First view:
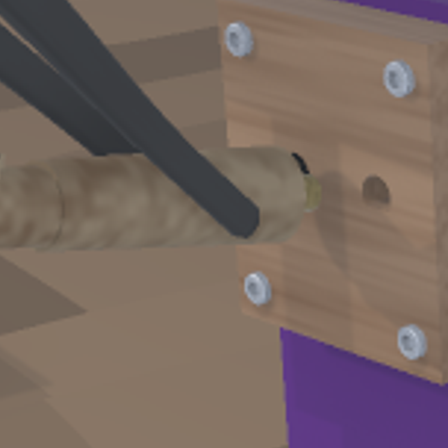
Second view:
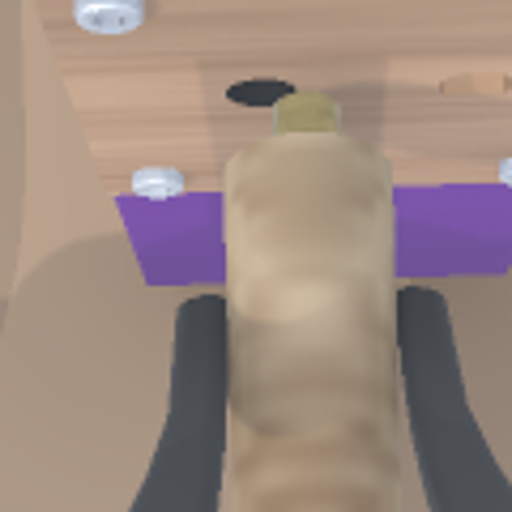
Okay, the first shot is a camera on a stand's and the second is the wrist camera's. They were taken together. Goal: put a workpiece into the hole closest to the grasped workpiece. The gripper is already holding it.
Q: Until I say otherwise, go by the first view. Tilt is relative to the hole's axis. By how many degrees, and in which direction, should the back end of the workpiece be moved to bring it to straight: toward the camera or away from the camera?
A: 4°, away from the camera
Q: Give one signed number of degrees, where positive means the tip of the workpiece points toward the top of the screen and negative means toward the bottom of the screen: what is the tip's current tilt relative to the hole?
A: -11
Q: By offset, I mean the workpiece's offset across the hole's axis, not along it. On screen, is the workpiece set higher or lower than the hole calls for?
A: lower
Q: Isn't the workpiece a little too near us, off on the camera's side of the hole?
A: Yes
